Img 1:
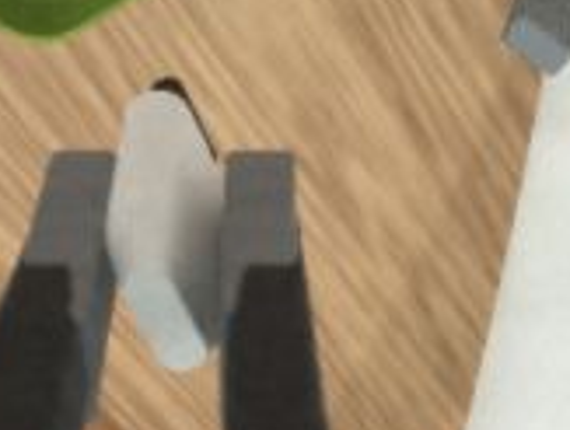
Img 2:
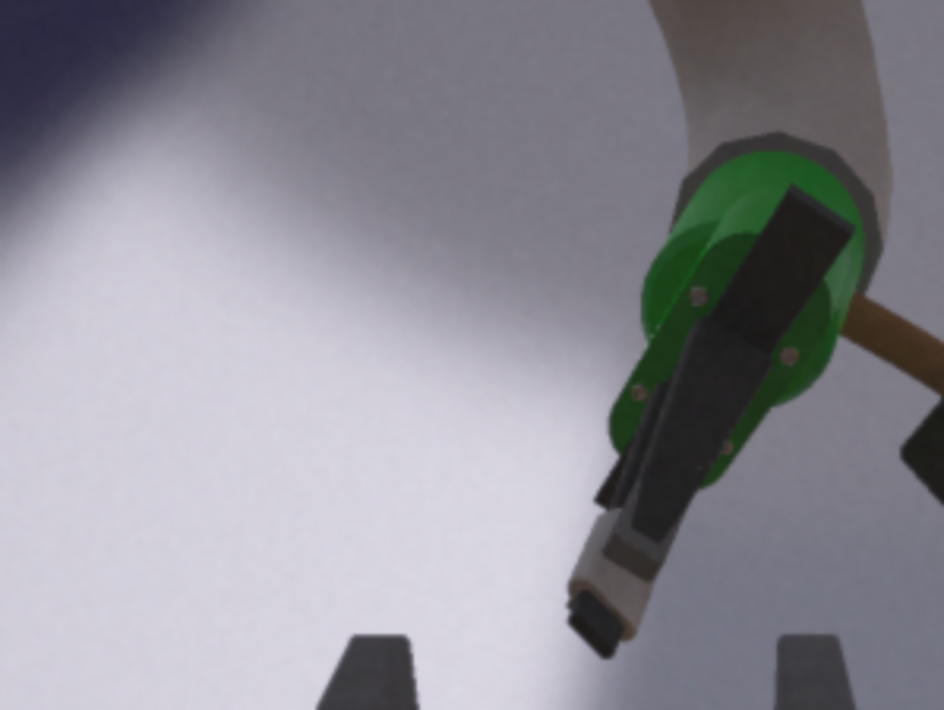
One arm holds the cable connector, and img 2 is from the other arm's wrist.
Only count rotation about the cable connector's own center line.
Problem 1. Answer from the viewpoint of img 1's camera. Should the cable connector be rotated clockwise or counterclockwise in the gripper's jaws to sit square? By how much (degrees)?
clockwise, 21.6 deg

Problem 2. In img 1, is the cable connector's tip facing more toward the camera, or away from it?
away

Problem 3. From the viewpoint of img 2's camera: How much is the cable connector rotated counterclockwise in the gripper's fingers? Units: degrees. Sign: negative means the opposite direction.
-21.6
